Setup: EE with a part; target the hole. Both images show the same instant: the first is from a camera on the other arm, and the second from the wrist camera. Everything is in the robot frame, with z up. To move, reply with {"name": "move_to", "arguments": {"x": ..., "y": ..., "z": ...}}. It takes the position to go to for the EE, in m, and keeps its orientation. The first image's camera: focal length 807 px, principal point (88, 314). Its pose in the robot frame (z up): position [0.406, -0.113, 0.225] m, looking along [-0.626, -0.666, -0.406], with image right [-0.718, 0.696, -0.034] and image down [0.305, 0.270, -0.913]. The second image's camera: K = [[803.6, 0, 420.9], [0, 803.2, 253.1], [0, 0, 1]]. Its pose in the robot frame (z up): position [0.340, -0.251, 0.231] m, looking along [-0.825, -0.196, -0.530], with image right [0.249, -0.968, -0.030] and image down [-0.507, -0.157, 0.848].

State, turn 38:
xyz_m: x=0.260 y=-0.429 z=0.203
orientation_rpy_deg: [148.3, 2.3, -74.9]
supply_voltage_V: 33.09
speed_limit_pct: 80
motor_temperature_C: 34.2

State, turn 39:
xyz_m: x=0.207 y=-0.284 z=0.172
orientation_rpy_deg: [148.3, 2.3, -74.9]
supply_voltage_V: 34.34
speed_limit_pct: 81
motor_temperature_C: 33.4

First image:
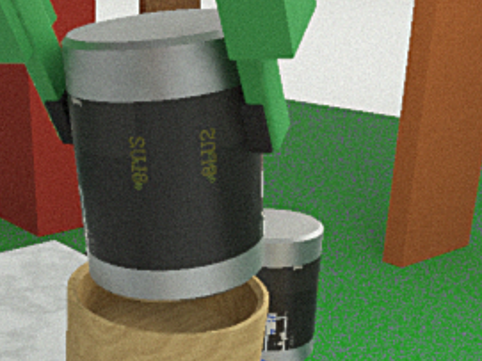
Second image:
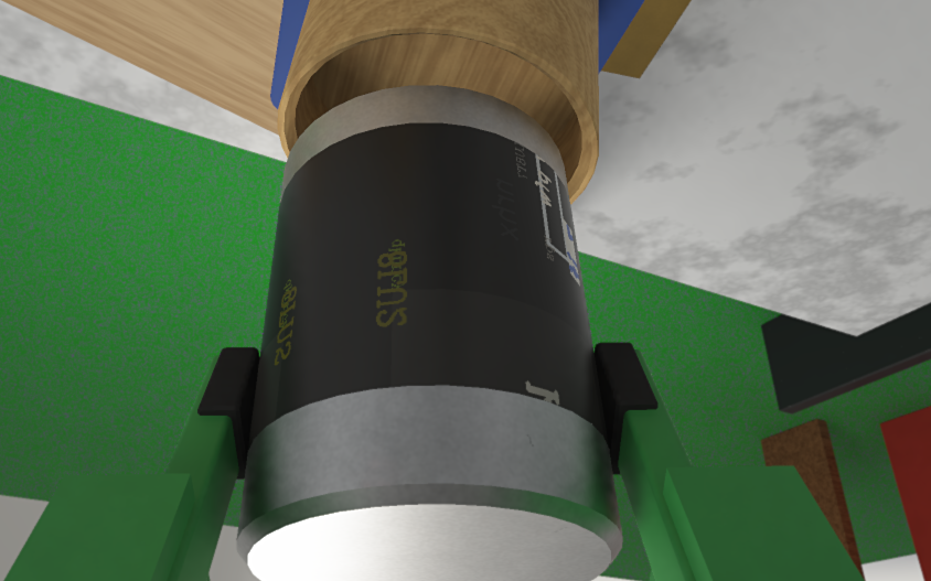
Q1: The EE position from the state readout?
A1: x=0.207 y=-0.284 z=0.172
